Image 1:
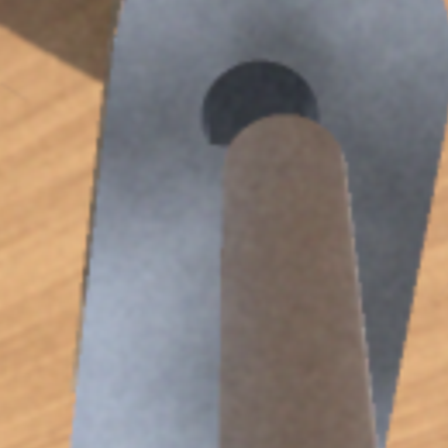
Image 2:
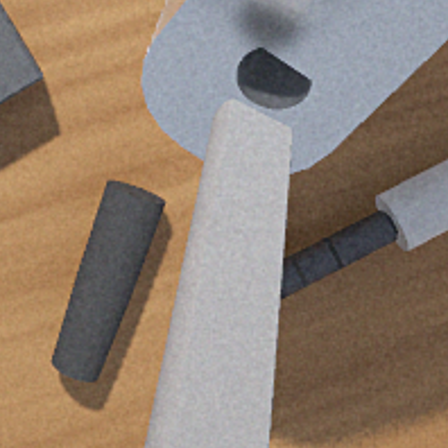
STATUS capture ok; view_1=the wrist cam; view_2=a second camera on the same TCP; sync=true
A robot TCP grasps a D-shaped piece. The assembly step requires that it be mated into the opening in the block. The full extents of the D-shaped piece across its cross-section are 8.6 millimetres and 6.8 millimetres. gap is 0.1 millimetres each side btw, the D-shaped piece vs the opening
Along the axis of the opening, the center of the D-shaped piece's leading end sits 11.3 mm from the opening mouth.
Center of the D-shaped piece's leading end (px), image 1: [284, 172]
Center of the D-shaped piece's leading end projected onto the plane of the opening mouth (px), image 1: [281, 118]
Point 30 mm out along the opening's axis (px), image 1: [264, 280]
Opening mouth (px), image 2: [273, 78]
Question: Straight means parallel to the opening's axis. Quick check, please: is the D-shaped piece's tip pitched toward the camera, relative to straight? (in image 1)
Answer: Yes
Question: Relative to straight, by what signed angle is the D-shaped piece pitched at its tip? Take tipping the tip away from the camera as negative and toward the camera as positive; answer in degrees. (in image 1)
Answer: +3°
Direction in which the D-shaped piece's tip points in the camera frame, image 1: [0.00, -0.51, 0.86]
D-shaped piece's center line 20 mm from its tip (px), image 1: [290, 305]
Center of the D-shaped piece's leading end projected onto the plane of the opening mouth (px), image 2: [262, 71]
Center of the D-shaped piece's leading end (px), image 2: [251, 130]
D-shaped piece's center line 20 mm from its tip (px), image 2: [233, 257]
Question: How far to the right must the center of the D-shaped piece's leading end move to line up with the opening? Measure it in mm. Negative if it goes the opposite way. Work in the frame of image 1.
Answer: -2
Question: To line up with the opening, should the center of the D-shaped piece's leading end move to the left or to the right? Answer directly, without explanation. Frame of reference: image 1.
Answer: Left
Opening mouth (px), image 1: [260, 117]
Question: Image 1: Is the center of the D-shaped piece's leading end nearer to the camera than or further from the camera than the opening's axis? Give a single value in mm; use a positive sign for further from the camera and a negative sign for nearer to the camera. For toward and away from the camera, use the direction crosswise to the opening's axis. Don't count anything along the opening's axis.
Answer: 0
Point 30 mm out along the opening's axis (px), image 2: [245, 263]
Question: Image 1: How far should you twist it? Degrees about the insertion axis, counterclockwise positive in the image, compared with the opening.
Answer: -8
